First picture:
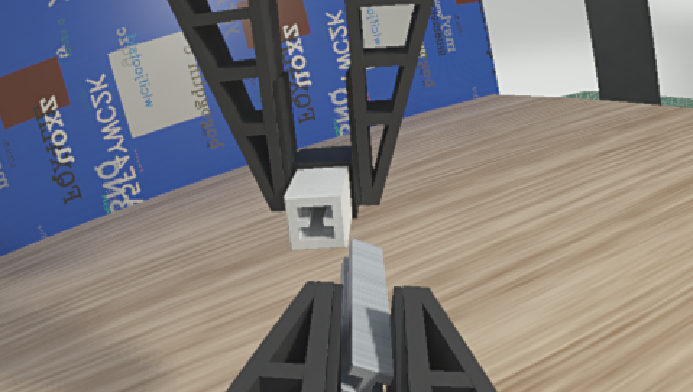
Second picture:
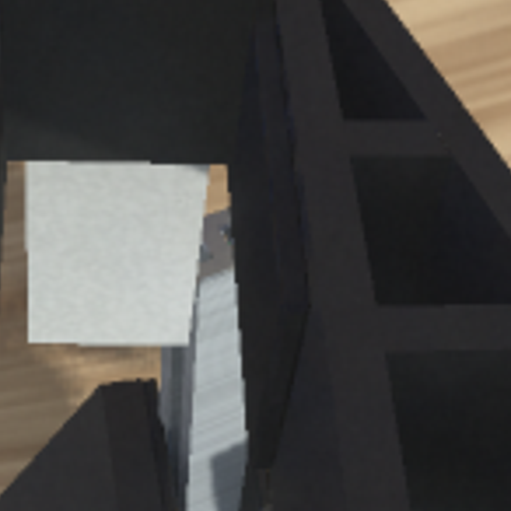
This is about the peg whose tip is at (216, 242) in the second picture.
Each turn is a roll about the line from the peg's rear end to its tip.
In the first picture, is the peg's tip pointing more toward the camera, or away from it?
away
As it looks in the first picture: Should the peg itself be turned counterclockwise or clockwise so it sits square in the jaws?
counterclockwise
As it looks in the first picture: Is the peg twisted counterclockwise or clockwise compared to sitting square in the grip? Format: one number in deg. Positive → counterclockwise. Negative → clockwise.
-17
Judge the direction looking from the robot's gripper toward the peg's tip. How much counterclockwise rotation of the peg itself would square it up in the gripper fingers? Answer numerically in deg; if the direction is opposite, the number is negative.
17
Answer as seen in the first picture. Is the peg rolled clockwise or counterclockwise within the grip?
clockwise
